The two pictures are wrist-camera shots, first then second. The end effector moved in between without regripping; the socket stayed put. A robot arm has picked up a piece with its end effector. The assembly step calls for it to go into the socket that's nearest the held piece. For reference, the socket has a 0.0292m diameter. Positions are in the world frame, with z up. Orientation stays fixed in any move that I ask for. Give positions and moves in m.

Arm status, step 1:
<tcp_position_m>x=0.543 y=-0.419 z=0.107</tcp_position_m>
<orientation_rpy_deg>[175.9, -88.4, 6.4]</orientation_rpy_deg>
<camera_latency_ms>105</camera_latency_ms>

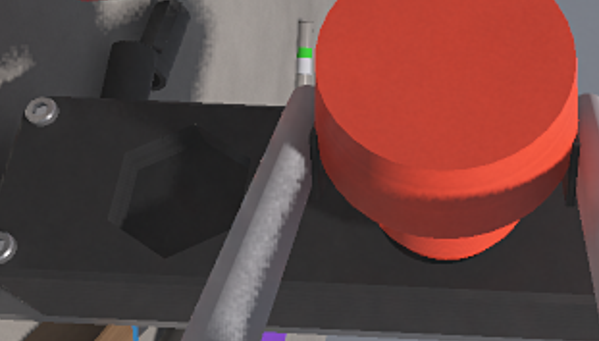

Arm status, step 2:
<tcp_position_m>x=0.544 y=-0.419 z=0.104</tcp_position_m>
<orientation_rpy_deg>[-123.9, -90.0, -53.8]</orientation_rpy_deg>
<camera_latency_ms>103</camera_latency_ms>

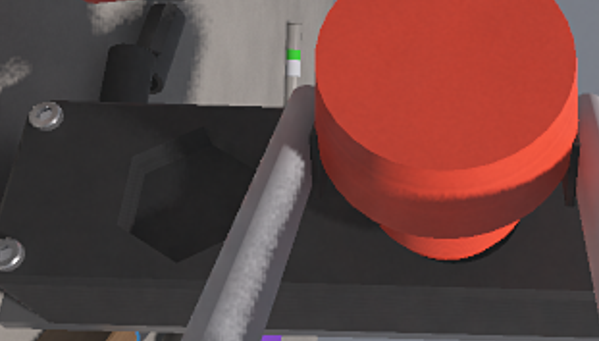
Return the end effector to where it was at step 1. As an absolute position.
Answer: x=0.543 y=-0.419 z=0.107
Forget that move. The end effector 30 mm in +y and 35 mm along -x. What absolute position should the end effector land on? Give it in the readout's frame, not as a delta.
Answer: x=0.509 y=-0.389 z=0.104
